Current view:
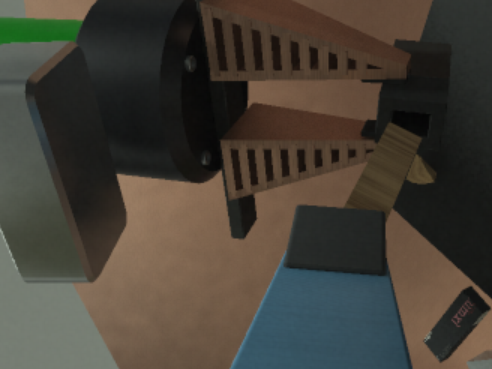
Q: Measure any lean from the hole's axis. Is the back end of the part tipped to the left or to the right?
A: left

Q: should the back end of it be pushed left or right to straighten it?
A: right

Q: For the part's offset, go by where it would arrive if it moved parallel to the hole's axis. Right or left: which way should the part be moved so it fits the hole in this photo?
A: right

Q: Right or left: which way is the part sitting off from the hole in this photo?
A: left

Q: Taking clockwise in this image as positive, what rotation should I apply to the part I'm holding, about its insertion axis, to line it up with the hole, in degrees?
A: -19°

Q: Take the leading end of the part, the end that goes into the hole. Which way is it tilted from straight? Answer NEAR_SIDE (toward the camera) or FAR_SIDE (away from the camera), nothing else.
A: NEAR_SIDE

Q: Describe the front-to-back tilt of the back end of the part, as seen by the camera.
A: Leaning away from the camera

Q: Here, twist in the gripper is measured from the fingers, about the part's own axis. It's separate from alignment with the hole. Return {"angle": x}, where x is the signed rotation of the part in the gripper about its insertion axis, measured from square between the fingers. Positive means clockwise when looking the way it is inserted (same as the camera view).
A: {"angle": 19}

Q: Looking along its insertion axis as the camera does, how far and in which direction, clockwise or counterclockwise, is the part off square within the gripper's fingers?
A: It's 19° clockwise off square in the fingers.

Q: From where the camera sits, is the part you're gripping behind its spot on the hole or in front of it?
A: Behind

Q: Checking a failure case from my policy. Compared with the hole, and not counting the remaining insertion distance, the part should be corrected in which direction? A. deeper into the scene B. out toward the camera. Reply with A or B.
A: B

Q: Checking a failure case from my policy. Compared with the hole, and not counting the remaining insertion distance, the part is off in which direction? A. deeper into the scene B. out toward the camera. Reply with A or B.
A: A
